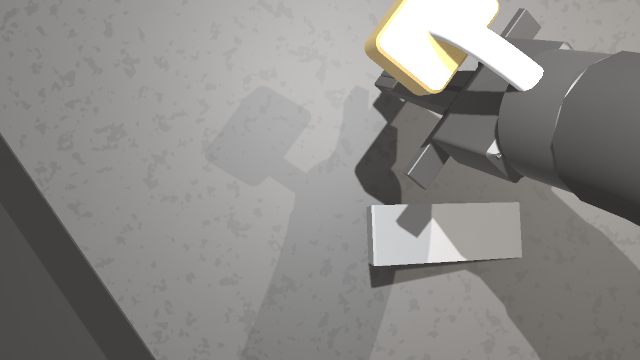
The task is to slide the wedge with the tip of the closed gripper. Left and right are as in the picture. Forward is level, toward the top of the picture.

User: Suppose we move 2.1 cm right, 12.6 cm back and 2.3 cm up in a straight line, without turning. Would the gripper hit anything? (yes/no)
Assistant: no
